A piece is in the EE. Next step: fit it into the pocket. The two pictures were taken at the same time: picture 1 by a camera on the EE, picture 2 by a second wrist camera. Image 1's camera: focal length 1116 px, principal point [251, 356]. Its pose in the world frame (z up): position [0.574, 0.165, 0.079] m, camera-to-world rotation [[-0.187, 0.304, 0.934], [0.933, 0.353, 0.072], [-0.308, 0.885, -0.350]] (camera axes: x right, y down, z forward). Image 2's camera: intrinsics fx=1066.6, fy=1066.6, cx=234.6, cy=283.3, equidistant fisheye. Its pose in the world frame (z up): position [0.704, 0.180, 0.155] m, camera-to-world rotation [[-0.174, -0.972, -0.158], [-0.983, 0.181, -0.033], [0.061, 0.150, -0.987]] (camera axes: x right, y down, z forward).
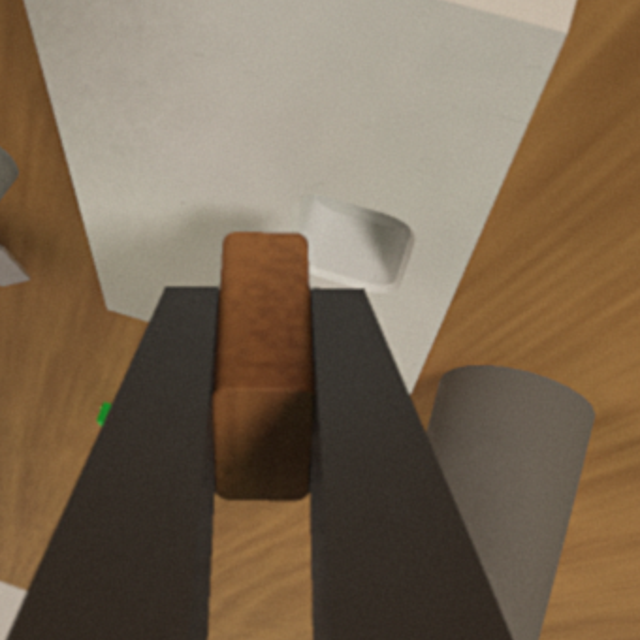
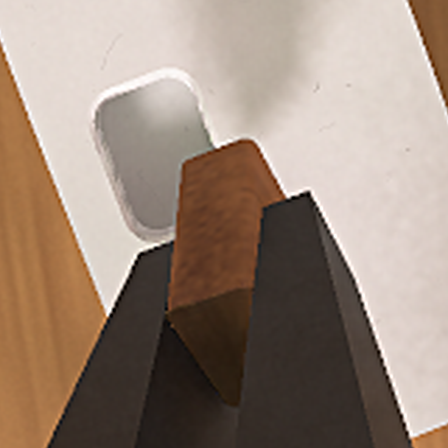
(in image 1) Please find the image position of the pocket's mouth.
[348, 247]
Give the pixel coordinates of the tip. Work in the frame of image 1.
[264, 287]
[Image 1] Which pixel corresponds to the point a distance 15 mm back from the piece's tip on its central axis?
[263, 371]
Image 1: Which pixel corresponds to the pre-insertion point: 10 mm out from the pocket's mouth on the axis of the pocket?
[326, 315]
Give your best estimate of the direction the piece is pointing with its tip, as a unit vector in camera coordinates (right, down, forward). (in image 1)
[0.02, -0.65, 0.76]
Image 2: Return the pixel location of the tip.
[242, 197]
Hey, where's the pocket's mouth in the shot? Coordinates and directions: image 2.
[162, 155]
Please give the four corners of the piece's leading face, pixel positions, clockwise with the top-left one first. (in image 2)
[176, 162], [251, 133], [305, 231], [234, 257]
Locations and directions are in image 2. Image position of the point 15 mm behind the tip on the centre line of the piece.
[241, 277]
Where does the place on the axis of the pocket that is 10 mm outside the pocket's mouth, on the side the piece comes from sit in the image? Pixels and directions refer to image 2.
[161, 158]
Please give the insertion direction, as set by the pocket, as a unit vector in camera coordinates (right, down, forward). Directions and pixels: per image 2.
[-0.06, -0.15, 0.99]
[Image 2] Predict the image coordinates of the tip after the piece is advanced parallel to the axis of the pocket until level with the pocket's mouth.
[236, 191]
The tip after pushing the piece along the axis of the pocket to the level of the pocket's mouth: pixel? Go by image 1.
[295, 200]
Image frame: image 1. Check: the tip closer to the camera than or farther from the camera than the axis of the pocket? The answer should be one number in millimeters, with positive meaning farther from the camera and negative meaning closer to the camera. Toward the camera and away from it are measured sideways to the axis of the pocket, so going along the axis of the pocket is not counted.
-7
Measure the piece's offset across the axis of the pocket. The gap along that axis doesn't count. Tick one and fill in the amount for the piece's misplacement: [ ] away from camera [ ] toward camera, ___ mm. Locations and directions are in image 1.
Toward camera, 7 mm
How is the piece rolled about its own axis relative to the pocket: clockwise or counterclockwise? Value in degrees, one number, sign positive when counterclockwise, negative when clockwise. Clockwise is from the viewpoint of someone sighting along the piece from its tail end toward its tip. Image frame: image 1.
5
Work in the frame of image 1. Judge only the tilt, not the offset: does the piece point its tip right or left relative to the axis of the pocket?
Left
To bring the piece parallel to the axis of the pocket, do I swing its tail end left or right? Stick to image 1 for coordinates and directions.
Left
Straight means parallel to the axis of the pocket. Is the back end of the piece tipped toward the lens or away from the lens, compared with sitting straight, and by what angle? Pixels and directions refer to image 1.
Toward the lens, 30°
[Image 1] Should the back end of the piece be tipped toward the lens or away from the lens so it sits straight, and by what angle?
Away from the lens, 30°
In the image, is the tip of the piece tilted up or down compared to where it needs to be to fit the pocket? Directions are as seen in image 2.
up
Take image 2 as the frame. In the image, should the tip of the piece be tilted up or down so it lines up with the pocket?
down
